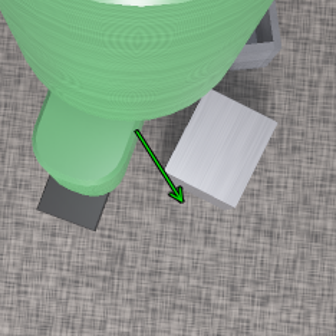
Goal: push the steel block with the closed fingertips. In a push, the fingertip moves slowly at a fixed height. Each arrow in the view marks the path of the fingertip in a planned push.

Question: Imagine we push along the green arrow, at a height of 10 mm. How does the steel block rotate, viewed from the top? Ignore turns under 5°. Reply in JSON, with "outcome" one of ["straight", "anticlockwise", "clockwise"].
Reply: {"outcome": "anticlockwise"}
